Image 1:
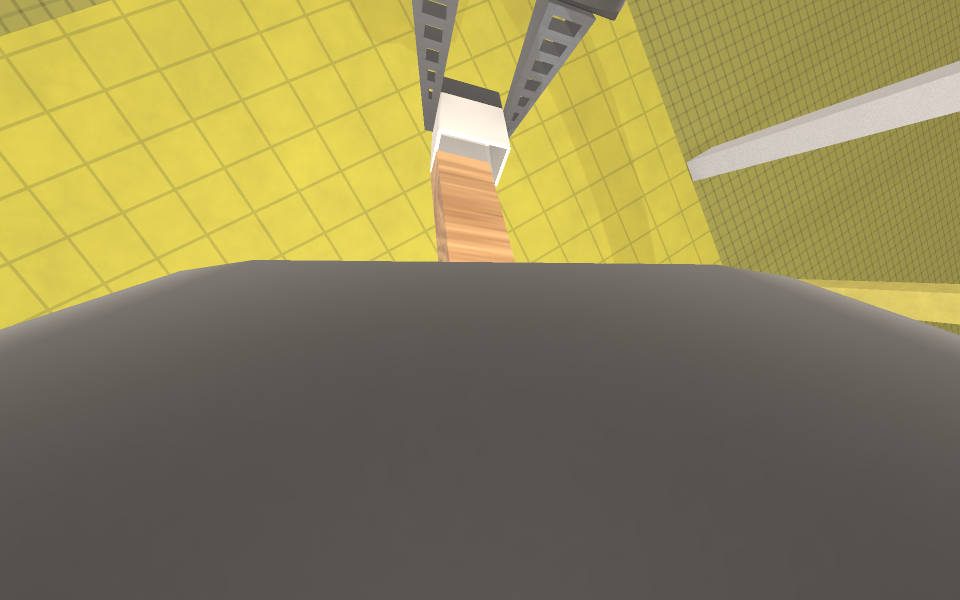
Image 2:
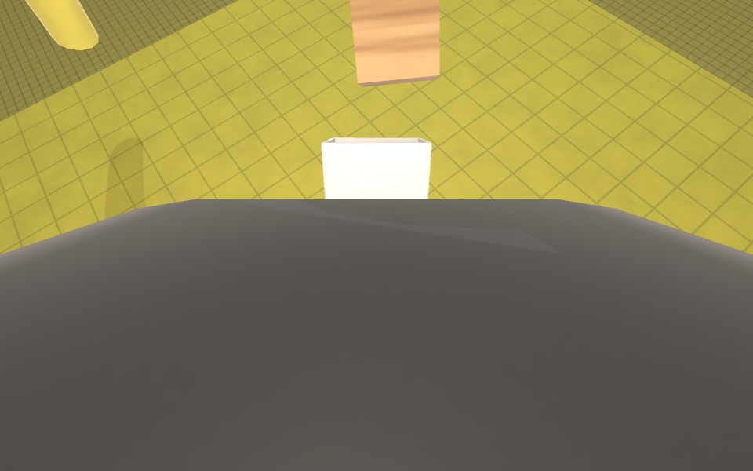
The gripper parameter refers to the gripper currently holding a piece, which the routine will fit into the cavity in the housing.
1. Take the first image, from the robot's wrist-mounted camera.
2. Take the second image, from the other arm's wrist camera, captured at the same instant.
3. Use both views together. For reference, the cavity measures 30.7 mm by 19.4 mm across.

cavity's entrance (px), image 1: [469, 160]
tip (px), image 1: [459, 168]
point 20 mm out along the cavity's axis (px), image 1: [471, 185]
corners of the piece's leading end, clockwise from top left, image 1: [436, 150], [489, 162], [480, 185], [430, 174]
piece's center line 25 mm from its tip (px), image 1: [466, 206]
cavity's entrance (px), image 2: [376, 140]
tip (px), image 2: [397, 81]
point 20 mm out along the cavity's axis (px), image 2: [376, 72]
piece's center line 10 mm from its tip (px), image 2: [395, 41]
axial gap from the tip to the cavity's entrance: 16.9 mm
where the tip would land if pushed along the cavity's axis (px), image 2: [396, 141]
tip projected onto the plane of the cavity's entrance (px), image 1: [458, 147]
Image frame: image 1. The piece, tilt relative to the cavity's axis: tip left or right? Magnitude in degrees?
5° left
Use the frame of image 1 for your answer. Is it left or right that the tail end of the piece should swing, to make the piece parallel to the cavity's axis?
left
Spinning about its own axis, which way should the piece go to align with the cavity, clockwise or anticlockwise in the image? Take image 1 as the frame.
It should go anticlockwise.
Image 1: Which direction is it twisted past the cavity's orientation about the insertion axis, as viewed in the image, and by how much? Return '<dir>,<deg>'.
clockwise,3
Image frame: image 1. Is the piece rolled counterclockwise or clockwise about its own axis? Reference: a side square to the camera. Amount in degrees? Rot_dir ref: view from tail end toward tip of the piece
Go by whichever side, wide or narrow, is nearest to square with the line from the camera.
25° clockwise
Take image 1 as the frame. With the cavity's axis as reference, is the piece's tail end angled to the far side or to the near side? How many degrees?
1° to the far side
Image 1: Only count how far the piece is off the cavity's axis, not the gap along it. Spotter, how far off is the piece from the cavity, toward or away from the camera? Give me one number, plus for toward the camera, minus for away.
+6.6 mm
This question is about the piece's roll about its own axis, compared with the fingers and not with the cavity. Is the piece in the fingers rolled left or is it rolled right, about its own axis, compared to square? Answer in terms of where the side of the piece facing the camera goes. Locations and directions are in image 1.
right
